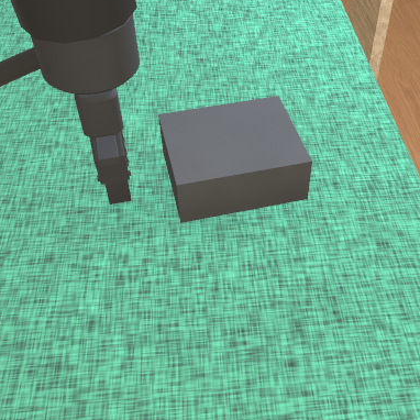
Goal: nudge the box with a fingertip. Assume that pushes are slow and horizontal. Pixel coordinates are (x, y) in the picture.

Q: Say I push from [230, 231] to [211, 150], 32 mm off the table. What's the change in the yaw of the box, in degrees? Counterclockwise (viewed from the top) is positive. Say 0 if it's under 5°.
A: -16
